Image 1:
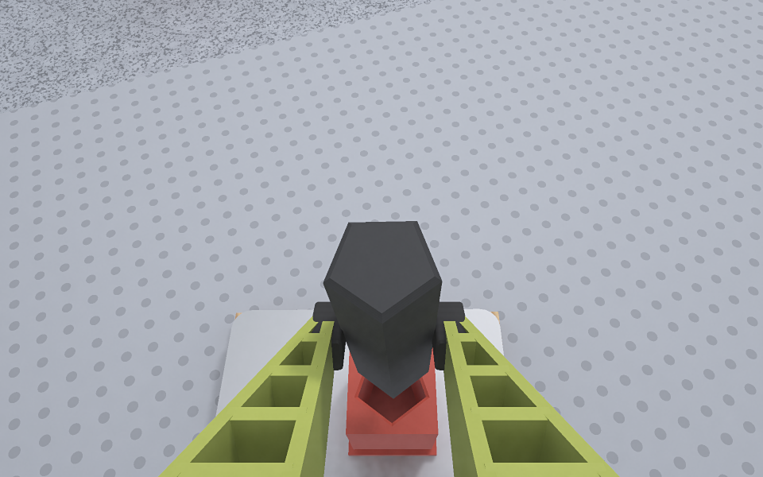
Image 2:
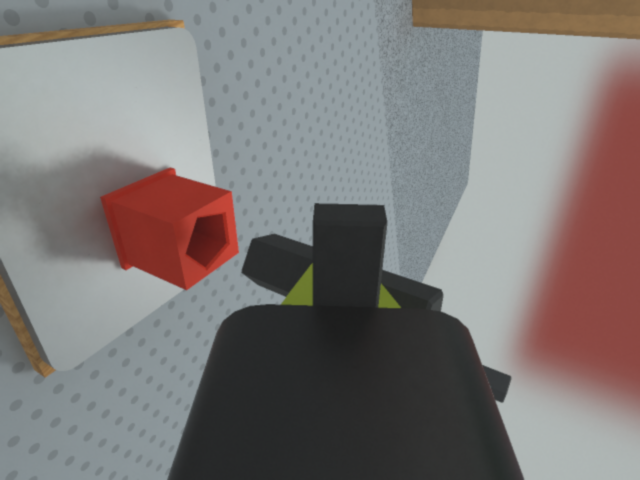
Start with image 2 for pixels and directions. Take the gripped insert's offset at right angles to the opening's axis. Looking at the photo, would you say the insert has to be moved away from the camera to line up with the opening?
No
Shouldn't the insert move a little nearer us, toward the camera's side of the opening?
Yes
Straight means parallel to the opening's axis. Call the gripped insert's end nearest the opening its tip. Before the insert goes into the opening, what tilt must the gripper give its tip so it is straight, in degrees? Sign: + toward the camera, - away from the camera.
+3°
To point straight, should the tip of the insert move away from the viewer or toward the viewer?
toward
